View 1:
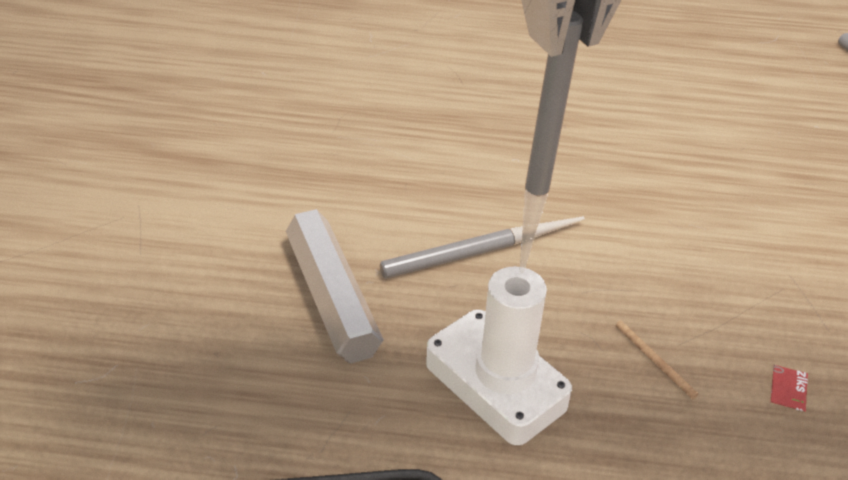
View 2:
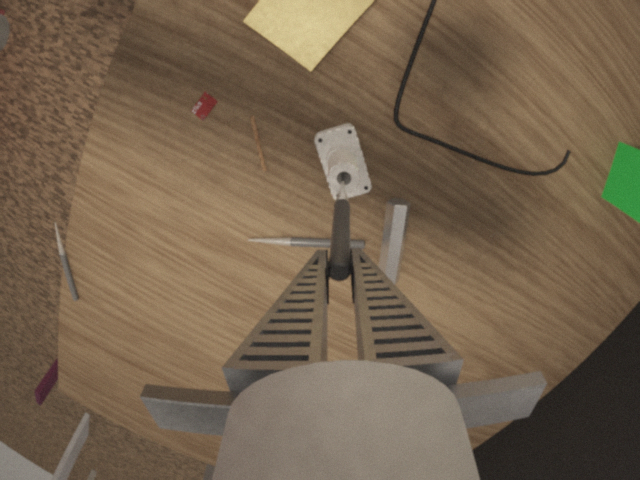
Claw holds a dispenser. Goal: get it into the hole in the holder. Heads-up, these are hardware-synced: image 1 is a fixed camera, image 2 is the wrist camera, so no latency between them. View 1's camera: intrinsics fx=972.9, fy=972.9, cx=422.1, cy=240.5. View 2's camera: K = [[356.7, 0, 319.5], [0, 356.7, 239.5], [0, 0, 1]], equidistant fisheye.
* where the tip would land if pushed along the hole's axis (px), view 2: (342, 178)
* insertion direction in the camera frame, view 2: [0.03, -0.46, 0.89]
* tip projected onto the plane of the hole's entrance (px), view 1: (519, 285)
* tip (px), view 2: (342, 182)
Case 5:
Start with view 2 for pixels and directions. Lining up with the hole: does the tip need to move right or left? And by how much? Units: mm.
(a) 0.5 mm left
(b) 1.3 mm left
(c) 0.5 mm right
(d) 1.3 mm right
d
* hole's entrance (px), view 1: (517, 286)
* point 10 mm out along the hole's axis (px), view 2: (344, 182)
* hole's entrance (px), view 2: (344, 178)
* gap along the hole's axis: 8.3 mm
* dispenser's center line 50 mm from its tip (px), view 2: (341, 207)
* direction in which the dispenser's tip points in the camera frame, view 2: [0.07, -0.47, 0.88]
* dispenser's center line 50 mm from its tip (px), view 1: (538, 181)
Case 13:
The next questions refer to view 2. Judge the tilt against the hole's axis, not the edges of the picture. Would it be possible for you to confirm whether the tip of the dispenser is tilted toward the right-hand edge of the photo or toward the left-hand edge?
It is tilted toward the right-hand edge.
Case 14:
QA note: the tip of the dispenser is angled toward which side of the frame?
Right
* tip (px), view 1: (521, 271)
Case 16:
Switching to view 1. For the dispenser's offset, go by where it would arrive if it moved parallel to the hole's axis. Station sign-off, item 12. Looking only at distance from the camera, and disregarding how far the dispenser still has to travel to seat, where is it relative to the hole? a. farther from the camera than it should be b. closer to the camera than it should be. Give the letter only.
a
